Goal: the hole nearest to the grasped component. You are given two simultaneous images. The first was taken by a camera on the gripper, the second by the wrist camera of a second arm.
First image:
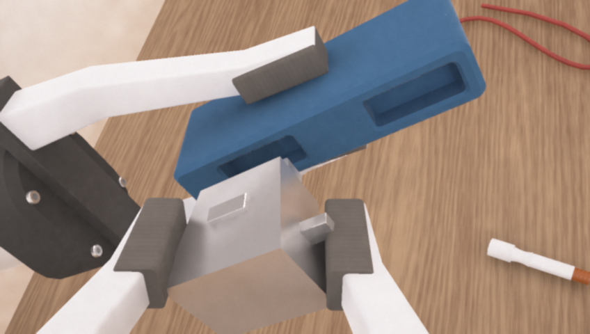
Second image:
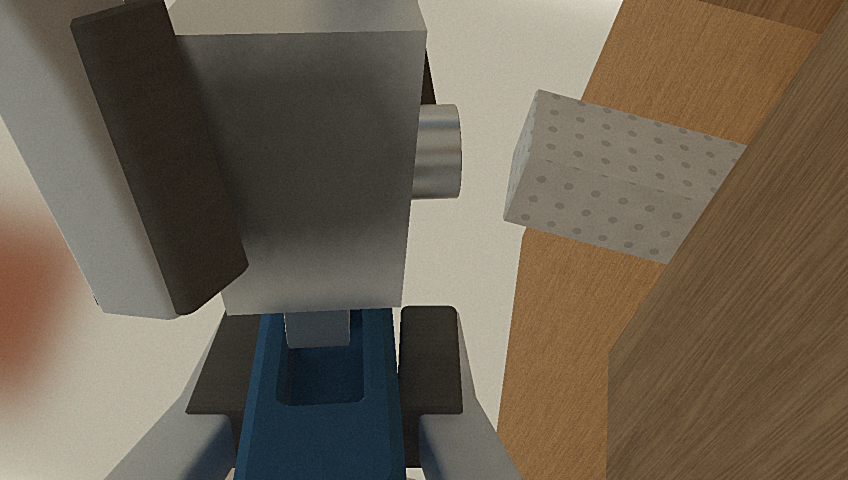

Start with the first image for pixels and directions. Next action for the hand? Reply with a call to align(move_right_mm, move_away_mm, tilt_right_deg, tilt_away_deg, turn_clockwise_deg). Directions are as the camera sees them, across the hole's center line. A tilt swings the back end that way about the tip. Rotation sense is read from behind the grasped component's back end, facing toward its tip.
align(0.0, 0.0, 0, 0, 0)
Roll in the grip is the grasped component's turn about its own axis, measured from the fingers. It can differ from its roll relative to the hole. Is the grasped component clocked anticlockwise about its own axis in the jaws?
yes
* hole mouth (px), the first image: (262, 163)
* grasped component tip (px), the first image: (261, 179)
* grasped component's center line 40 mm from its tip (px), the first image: (250, 287)
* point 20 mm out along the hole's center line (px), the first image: (258, 209)
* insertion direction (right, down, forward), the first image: [0.02, -0.68, 0.73]
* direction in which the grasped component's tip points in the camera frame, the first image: [0.02, -0.68, 0.73]
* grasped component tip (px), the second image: (322, 295)
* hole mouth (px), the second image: (325, 335)
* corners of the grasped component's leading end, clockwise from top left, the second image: (300, 254), (349, 252), (348, 345), (289, 348)
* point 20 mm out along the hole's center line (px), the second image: (316, 220)
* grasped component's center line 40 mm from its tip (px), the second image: (300, 21)
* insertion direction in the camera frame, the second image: [0.00, 0.86, 0.50]
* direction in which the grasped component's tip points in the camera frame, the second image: [0.00, 0.87, 0.50]
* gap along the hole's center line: 7.3 mm
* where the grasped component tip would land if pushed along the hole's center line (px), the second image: (325, 335)
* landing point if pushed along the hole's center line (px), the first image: (262, 163)
